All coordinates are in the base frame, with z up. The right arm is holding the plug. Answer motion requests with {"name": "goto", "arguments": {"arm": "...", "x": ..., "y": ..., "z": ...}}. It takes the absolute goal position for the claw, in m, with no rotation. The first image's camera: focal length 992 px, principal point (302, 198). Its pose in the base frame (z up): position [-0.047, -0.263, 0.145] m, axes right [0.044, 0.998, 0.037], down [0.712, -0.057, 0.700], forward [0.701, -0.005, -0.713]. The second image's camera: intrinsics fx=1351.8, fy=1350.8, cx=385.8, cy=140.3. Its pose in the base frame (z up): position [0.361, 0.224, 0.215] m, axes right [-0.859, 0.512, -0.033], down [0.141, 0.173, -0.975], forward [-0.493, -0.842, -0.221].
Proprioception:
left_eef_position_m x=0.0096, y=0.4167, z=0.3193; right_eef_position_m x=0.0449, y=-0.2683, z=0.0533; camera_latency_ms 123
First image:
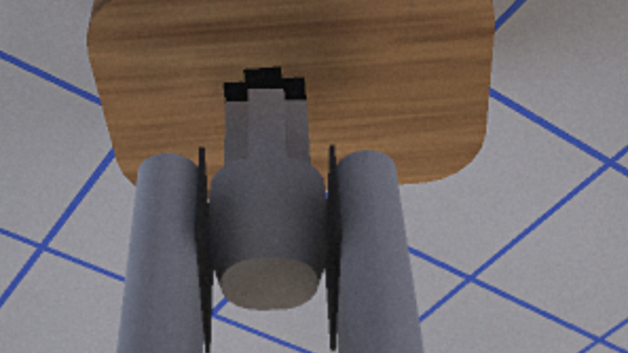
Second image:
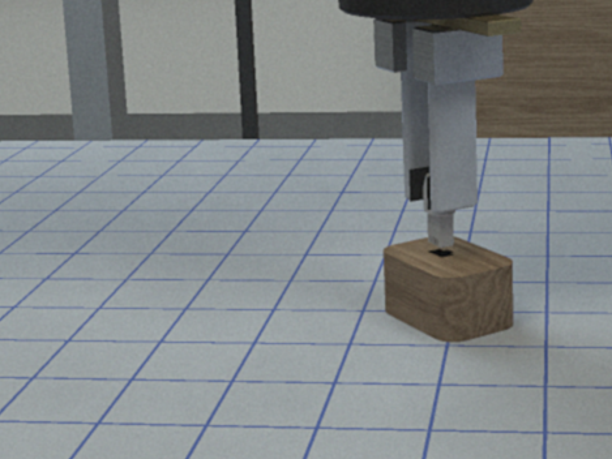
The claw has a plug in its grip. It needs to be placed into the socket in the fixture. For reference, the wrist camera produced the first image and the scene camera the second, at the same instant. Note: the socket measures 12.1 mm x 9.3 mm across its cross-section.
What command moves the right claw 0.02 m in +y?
{"name": "goto", "arguments": {"arm": "right", "x": 0.0449, "y": -0.2483, "z": 0.0533}}
